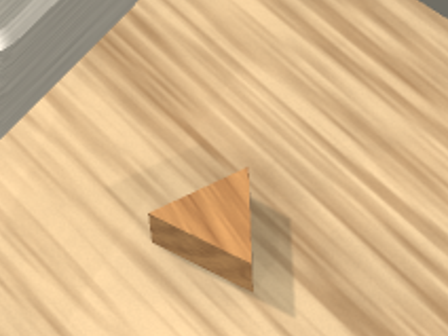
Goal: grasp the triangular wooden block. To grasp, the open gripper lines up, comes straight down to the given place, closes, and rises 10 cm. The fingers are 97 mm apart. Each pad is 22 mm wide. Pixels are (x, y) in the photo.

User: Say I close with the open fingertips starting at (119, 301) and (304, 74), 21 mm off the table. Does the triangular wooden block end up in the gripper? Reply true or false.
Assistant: false
